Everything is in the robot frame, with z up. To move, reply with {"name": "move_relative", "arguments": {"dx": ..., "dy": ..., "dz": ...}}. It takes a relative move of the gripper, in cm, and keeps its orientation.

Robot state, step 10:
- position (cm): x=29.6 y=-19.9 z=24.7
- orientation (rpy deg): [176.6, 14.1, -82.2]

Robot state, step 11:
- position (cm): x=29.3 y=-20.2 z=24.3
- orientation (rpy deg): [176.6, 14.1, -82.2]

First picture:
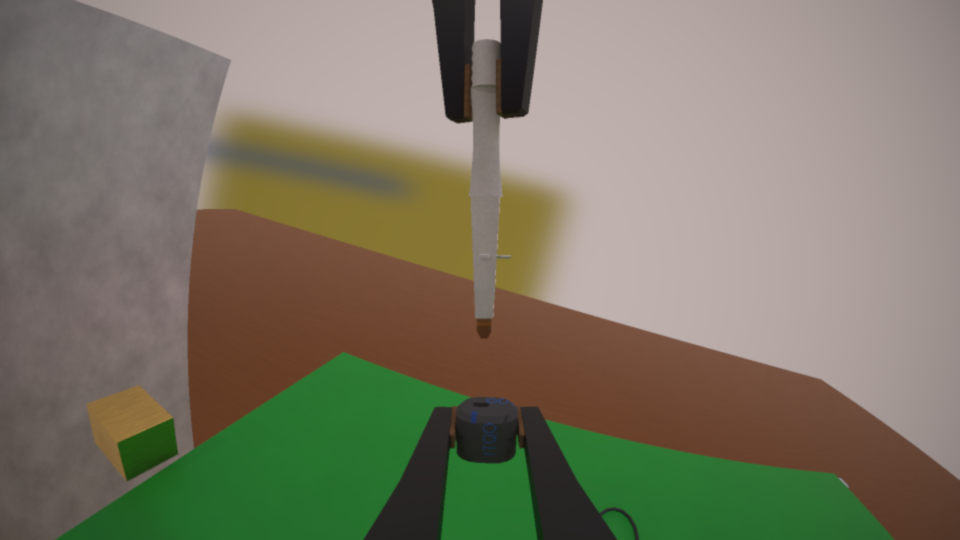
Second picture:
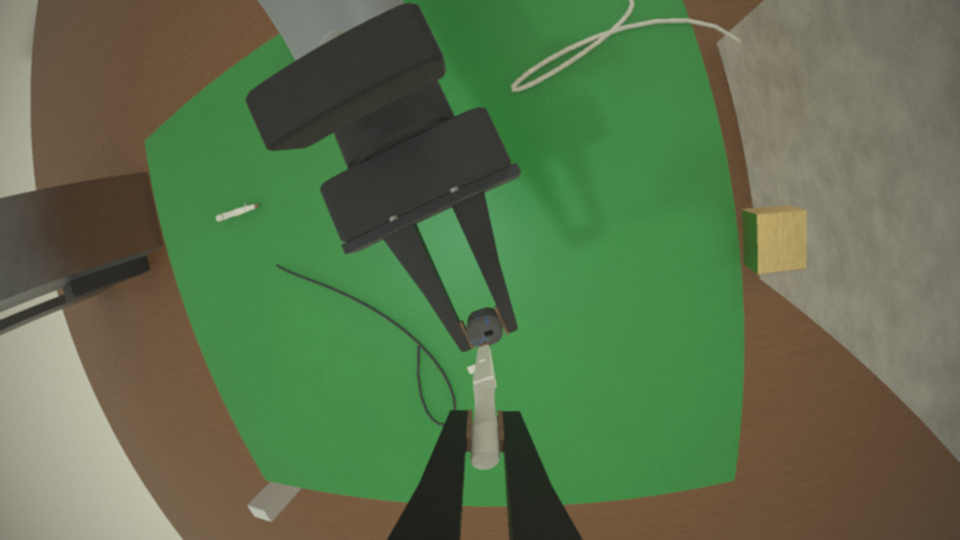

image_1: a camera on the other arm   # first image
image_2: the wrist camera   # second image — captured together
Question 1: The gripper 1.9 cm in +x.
{"name": "move_relative", "arguments": {"dx": 1.9, "dy": 0.0, "dz": 0.0}}
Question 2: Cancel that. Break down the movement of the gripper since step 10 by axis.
x=-0.3 y=-0.3 z=-0.4
